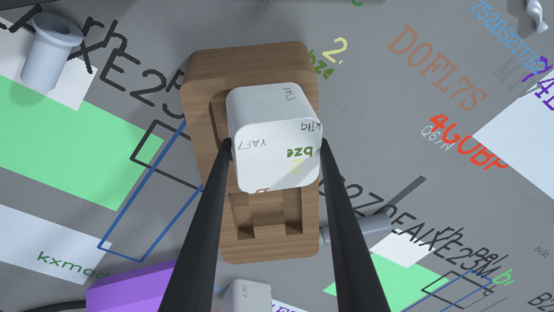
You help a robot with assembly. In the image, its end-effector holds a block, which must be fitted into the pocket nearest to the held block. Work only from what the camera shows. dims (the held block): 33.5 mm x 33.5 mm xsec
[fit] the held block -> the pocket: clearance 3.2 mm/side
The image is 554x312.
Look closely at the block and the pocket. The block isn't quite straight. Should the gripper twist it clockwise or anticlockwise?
anticlockwise
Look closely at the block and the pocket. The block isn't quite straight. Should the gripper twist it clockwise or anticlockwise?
anticlockwise
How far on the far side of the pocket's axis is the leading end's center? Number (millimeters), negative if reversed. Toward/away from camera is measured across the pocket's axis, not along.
-5.4
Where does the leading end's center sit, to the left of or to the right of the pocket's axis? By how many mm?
Right, 4.2 mm
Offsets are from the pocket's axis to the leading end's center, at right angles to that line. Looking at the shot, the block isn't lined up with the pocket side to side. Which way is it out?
Right
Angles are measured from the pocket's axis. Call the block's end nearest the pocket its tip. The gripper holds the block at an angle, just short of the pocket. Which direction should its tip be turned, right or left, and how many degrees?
Right, 8 degrees
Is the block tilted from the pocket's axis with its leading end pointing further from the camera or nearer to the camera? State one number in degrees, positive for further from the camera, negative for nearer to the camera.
1
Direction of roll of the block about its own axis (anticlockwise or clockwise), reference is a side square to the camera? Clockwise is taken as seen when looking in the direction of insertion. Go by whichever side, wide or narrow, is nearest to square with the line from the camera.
Clockwise
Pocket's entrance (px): [256, 125]
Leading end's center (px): [265, 118]
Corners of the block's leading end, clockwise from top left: [224, 88], [302, 80], [300, 144], [230, 153]
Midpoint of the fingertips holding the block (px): [275, 141]
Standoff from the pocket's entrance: 2.7 mm
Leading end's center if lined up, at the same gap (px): [256, 129]
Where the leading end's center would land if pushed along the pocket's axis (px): [264, 115]
